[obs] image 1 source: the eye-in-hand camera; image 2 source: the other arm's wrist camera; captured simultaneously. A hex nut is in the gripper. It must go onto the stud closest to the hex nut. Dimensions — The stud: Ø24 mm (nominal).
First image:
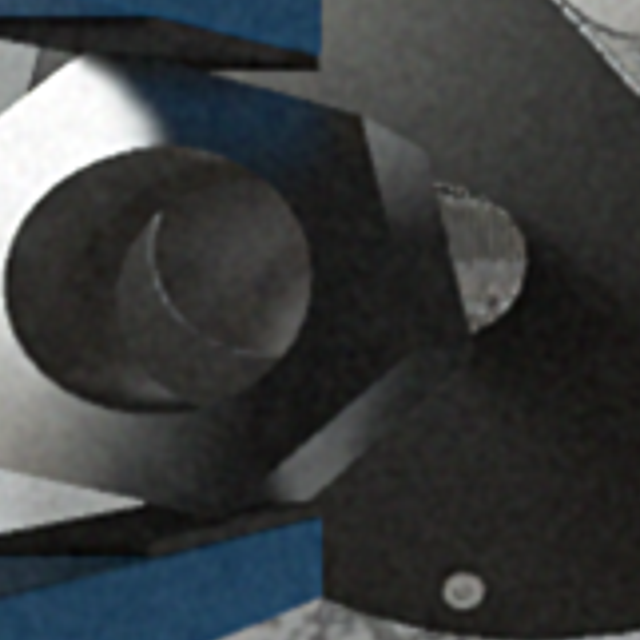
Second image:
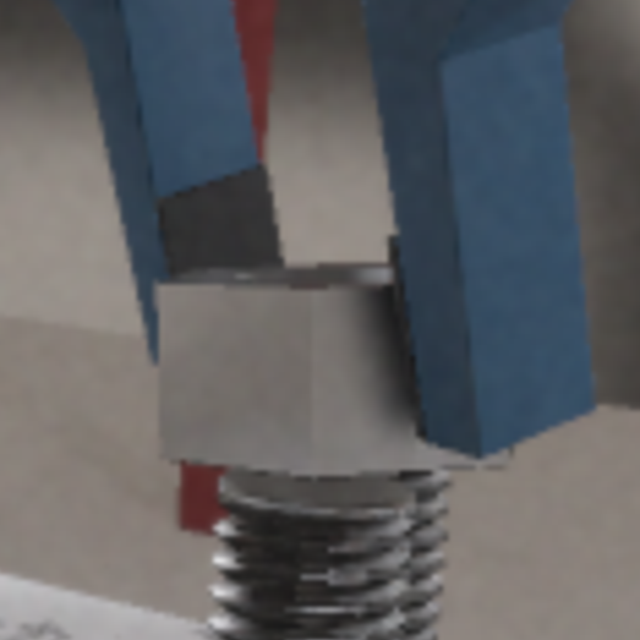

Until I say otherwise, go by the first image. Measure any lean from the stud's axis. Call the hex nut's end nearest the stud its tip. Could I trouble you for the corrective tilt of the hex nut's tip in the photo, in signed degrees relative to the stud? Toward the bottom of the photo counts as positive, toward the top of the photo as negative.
-4.4°
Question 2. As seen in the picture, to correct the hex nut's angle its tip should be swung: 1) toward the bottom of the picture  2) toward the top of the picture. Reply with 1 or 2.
2
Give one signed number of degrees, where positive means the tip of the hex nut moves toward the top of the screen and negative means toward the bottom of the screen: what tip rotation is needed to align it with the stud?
4.4
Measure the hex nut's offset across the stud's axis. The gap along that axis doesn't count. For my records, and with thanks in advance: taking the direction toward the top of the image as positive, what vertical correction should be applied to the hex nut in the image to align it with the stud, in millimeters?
+4.8 mm
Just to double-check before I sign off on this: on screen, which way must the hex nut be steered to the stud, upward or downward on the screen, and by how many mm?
Upward, 4.8 mm
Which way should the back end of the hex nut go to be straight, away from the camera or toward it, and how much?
Toward the camera, 2.7 degrees.
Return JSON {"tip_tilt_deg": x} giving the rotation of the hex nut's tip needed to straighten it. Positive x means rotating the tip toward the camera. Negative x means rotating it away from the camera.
{"tip_tilt_deg": -2.7}
